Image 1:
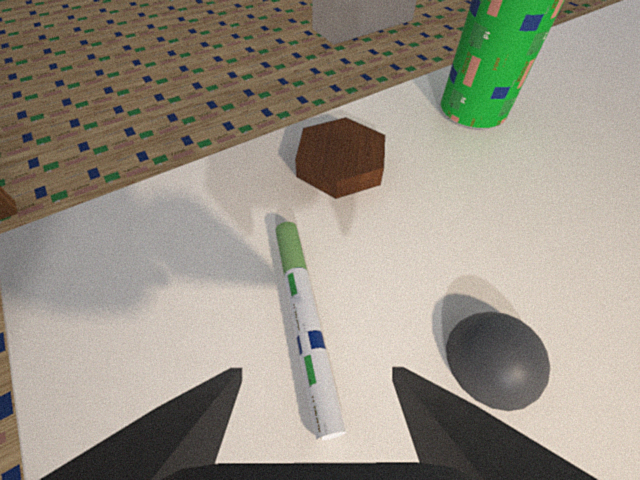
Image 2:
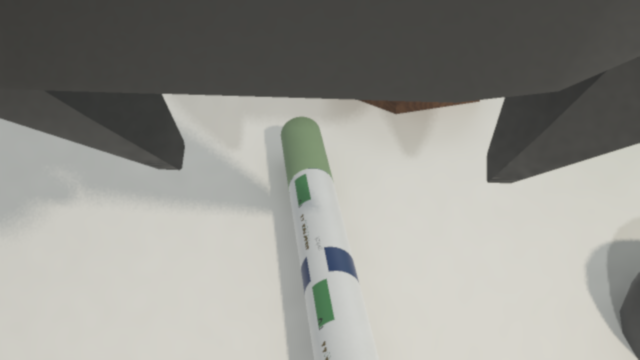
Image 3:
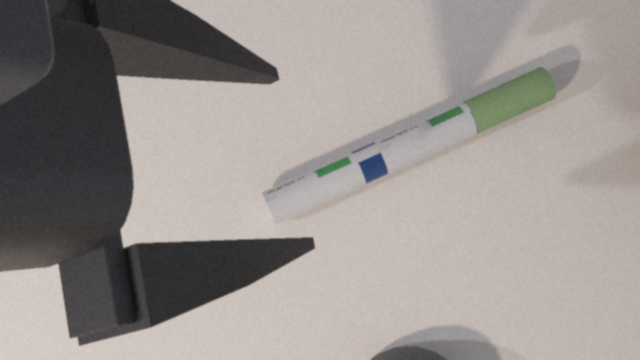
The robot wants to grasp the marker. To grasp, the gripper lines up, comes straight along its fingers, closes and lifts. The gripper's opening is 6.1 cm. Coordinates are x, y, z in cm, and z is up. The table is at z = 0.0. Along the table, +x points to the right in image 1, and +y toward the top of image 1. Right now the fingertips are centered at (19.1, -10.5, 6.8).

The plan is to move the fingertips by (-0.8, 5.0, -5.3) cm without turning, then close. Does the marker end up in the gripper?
No

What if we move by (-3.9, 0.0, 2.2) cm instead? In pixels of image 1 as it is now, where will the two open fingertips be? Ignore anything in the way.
(122, 355) and (293, 354)

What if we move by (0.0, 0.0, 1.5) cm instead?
(235, 361) and (398, 360)
